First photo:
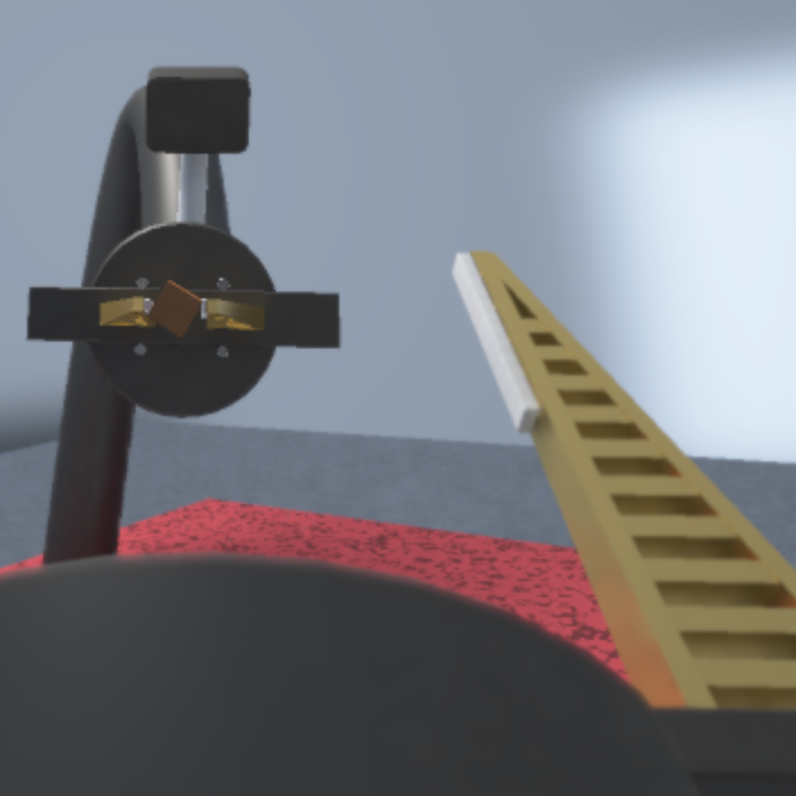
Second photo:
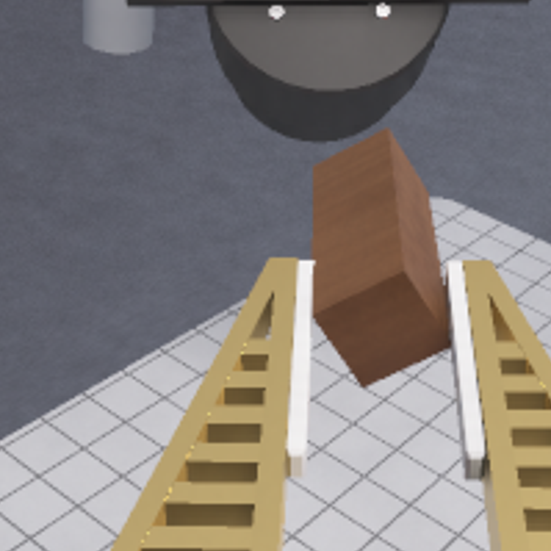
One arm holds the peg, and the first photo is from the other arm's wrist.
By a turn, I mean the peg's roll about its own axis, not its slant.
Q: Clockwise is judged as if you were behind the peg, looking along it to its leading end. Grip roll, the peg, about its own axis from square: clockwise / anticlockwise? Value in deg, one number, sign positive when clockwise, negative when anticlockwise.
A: -30

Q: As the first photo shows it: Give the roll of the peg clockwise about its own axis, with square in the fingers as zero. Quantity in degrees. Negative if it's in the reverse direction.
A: 30
